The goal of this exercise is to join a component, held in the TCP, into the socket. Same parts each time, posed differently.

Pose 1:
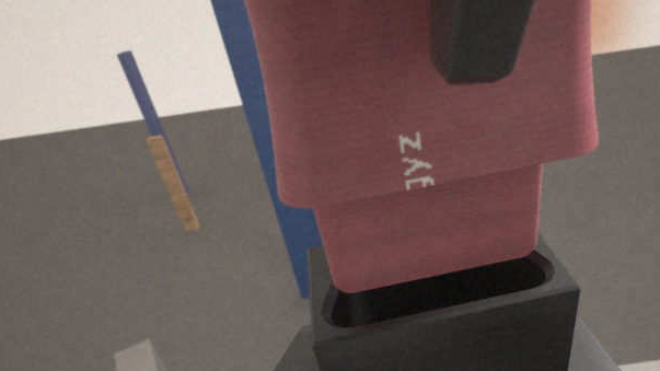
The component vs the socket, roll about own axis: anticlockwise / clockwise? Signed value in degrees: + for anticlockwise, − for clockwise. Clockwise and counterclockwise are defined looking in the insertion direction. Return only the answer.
0

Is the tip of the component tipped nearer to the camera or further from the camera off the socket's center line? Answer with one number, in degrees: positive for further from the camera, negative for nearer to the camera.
0

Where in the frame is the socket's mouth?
(430, 264)

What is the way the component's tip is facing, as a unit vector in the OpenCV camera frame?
[0.11, 0.77, 0.63]

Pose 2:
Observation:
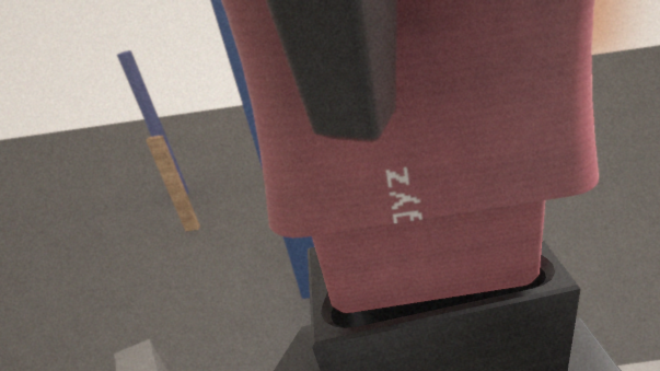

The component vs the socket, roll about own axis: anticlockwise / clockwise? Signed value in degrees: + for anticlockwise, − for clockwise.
-5

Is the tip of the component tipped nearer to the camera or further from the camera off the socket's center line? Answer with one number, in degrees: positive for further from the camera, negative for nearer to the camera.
0

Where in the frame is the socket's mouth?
(430, 264)

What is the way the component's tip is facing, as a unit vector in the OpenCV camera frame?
[0.11, 0.77, 0.63]

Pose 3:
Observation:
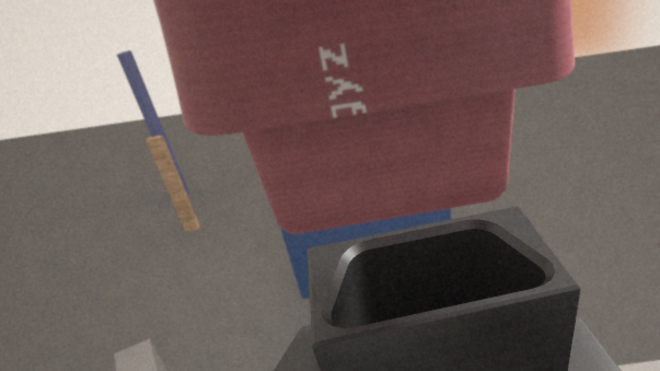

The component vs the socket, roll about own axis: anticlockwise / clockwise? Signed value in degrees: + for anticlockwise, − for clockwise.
-3

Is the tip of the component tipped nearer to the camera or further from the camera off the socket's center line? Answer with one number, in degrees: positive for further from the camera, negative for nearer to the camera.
8

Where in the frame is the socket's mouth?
(430, 264)

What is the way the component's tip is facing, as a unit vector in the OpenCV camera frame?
[0.09, 0.68, 0.73]
